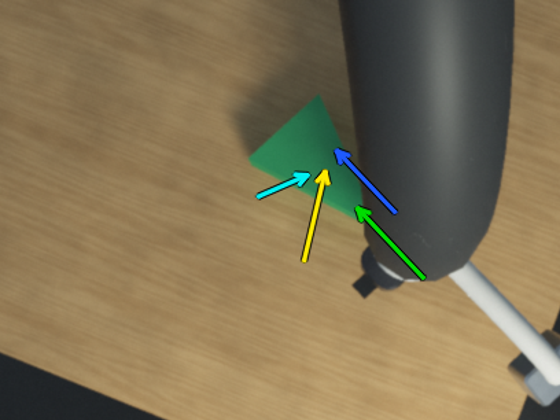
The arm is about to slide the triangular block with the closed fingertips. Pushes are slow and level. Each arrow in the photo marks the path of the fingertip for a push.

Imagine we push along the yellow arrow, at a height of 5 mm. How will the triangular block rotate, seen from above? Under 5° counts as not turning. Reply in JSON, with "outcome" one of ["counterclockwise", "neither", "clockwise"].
{"outcome": "counterclockwise"}
